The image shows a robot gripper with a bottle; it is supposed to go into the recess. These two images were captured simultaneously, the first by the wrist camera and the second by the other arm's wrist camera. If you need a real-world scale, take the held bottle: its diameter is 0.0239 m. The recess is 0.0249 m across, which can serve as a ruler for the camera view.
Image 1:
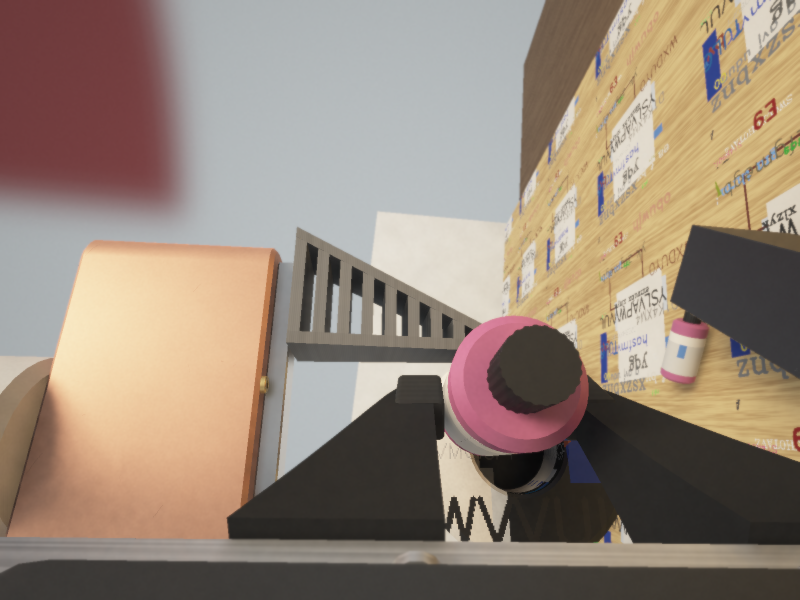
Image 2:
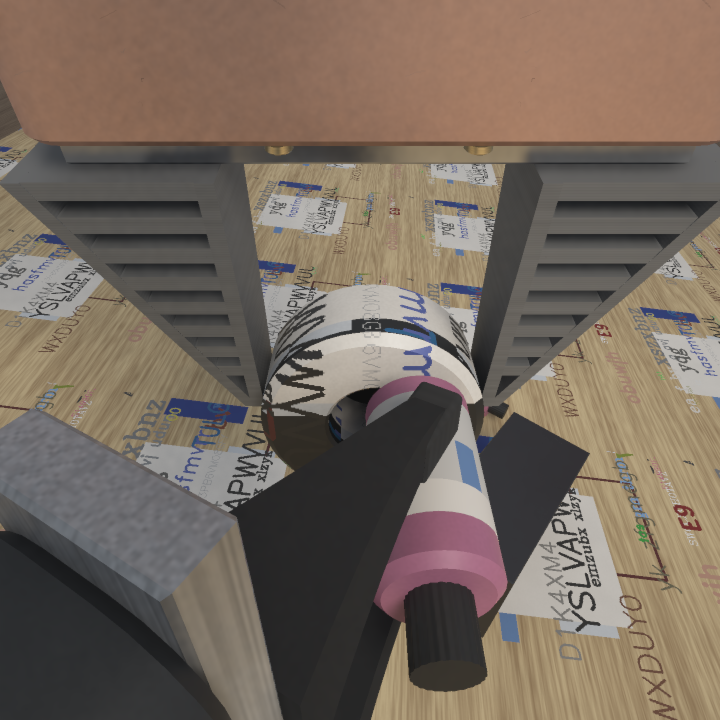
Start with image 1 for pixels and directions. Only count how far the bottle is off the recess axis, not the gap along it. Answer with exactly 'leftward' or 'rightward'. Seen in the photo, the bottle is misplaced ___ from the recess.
leftward

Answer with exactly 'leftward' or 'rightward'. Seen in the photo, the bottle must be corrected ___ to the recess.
rightward

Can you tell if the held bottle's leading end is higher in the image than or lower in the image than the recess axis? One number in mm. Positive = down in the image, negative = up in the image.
-9.0

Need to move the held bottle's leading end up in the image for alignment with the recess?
No
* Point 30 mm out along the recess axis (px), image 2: (380, 528)
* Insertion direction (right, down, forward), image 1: [0.03, 0.33, 0.94]
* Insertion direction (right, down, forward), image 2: [0.00, -0.61, 0.79]

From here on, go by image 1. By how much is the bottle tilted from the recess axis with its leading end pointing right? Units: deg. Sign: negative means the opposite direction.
-0.8

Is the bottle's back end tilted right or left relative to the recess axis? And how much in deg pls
Right, 0.8°
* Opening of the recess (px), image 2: (377, 426)
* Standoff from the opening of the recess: 3.4 mm
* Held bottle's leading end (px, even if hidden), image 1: (482, 409)
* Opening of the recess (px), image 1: (518, 444)
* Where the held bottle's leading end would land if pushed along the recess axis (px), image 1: (480, 410)
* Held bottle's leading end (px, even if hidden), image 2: (415, 408)
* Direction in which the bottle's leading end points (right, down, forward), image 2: [0.00, -0.63, 0.78]
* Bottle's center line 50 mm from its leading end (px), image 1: (526, 375)
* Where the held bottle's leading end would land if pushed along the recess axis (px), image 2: (414, 398)

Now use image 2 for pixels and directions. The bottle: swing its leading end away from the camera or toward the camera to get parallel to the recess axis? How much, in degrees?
Away, 0.9°

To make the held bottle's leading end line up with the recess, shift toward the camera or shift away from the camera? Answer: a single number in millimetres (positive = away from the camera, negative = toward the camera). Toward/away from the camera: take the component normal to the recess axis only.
8.8

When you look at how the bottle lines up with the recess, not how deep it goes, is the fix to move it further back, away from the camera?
Yes
